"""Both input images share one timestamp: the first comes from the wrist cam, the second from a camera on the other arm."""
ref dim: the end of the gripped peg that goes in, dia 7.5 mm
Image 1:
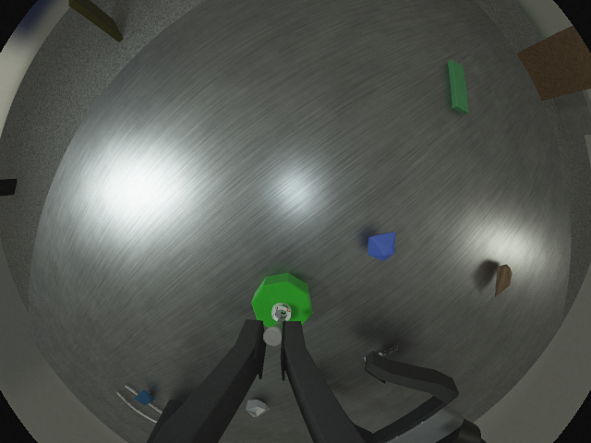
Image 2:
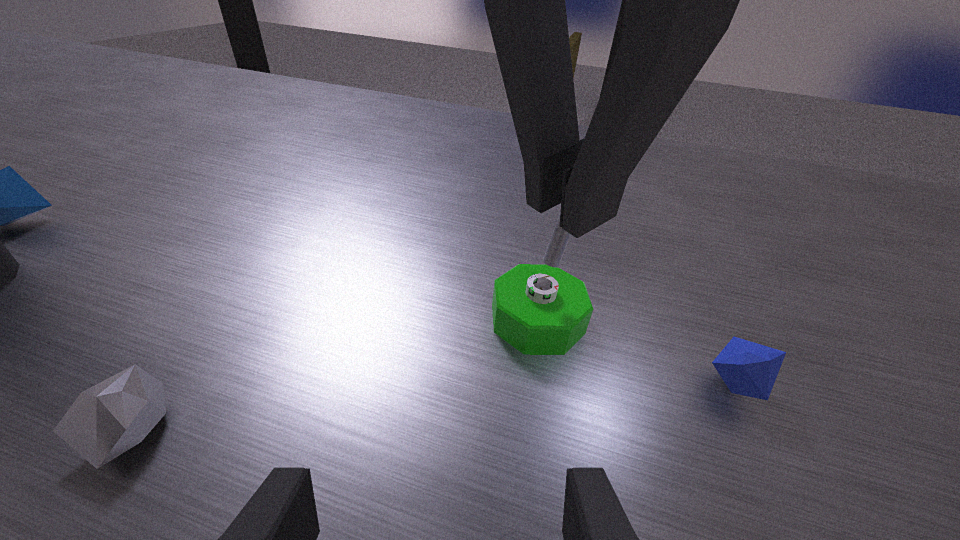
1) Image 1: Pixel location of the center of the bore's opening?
x=281, y=314
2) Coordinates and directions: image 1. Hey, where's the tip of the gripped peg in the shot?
x=281, y=323
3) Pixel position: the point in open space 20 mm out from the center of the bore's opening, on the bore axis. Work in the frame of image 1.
x=279, y=330
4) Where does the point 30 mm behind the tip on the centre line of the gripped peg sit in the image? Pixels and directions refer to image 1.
x=273, y=336
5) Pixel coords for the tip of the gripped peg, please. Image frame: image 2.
x=550, y=263
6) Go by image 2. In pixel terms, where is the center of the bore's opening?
x=542, y=283
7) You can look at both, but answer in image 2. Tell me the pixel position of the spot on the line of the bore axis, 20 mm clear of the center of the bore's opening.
x=550, y=248
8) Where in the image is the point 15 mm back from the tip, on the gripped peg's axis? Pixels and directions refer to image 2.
x=562, y=232
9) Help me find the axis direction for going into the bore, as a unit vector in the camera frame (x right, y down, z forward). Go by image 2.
[-0.06, 0.78, 0.62]
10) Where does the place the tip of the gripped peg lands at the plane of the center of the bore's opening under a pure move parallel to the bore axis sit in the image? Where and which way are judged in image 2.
x=545, y=284
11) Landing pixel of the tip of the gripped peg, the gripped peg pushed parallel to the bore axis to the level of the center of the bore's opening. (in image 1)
x=282, y=313
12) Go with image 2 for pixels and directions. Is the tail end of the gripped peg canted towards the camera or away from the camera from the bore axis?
Away
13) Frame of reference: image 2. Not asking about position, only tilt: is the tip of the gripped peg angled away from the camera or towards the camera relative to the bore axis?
Towards
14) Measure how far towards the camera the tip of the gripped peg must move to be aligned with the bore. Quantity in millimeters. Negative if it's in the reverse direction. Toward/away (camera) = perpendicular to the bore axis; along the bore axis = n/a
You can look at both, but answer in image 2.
-0.2
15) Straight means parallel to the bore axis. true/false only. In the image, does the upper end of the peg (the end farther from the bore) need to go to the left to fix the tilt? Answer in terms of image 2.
true
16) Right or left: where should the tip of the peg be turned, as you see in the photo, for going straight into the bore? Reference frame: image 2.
right
